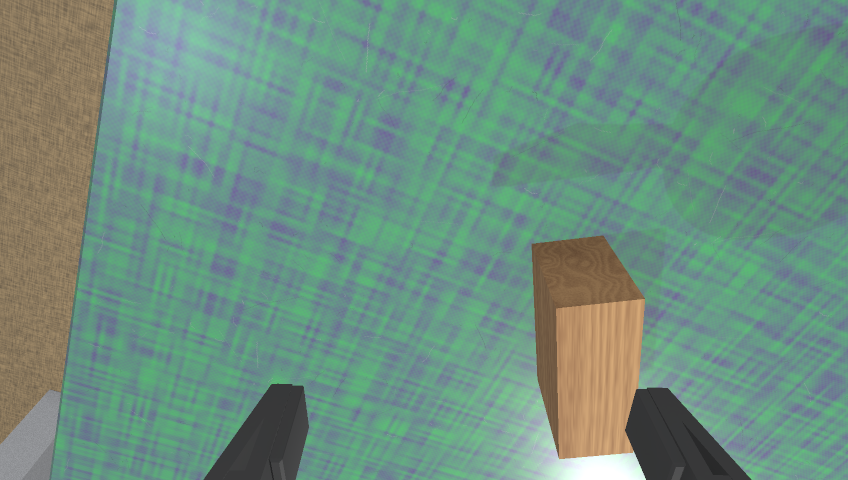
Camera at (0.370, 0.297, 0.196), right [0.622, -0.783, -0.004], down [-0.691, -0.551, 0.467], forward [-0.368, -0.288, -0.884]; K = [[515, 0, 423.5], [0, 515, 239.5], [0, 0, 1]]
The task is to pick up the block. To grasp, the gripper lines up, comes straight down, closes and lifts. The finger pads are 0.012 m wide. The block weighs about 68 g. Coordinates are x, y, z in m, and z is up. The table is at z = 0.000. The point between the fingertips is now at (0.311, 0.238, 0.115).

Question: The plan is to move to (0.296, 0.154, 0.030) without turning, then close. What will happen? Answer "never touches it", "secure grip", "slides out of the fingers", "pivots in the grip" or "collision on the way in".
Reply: secure grip

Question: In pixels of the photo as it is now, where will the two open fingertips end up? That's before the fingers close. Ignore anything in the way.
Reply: (500, 365) and (666, 366)

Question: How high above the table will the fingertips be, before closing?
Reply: 0.030 m

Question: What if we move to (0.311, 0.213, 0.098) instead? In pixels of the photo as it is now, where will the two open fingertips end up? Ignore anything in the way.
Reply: (402, 400) and (670, 402)

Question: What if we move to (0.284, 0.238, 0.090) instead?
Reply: (272, 394) and (523, 397)

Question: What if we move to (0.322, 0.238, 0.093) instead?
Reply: (349, 312) and (633, 315)

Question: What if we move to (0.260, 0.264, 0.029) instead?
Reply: (223, 283) and (404, 285)

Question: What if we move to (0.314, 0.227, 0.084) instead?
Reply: (372, 332) and (627, 334)

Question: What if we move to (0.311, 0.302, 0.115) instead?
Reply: (3, 242) and (390, 246)
